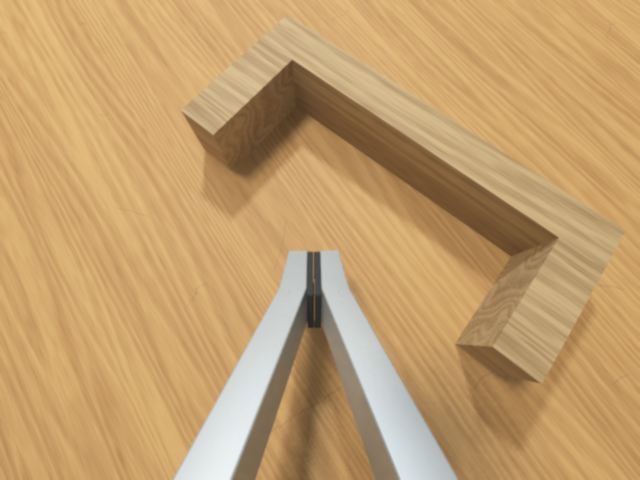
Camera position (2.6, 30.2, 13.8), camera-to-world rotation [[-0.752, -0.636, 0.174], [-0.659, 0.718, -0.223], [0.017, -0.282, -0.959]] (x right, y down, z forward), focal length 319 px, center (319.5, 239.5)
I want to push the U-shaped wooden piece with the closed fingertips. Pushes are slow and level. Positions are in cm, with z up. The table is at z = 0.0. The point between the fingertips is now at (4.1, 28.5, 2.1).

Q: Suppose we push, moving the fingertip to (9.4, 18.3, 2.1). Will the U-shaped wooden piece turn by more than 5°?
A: Yes.
